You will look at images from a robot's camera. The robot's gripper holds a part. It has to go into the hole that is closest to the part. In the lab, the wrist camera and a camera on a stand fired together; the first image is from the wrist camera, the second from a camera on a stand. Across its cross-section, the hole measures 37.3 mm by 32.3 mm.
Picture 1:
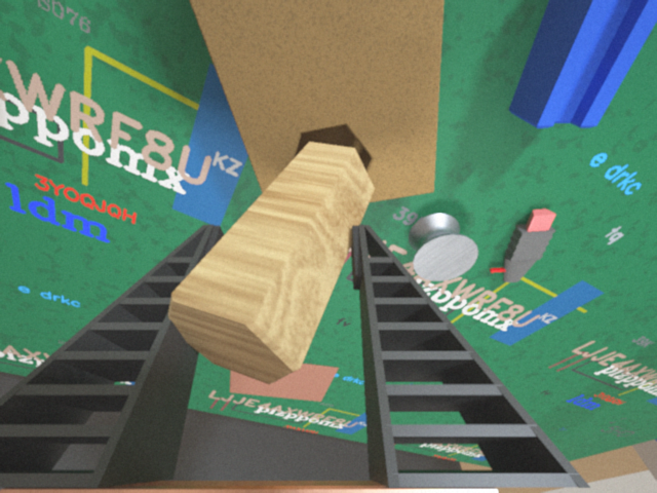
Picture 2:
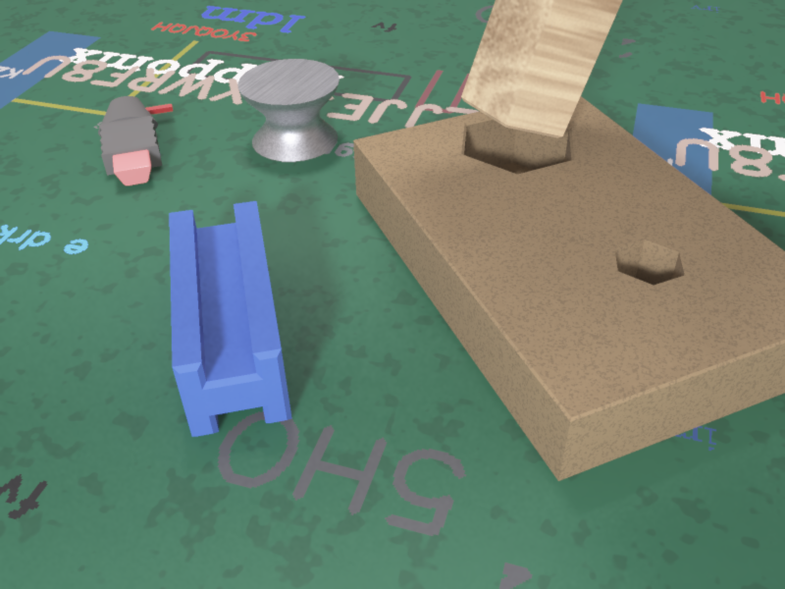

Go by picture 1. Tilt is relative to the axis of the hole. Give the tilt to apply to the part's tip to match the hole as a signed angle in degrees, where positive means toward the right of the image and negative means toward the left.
-19°
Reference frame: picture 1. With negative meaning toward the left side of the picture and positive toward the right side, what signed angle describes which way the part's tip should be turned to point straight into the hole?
-19°
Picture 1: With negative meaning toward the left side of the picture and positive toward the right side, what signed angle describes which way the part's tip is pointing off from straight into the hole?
+19°
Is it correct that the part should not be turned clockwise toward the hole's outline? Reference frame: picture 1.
Yes
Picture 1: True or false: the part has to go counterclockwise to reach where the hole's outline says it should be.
True.
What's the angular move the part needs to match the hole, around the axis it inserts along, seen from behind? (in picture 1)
11 degrees counterclockwise
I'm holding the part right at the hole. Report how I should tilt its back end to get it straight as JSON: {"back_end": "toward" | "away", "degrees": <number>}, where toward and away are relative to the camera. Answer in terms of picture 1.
{"back_end": "toward", "degrees": 4}
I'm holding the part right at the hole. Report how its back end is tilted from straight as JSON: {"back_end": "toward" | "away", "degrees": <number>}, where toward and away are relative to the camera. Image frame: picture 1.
{"back_end": "away", "degrees": 4}
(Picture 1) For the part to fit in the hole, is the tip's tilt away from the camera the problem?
No
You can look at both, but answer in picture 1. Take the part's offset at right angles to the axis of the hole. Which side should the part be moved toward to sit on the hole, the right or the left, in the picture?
left
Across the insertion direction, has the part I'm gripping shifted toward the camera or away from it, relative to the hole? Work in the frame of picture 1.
It has shifted away from the camera.
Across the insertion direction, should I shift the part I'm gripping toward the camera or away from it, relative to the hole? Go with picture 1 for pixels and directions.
I should shift it toward the camera.
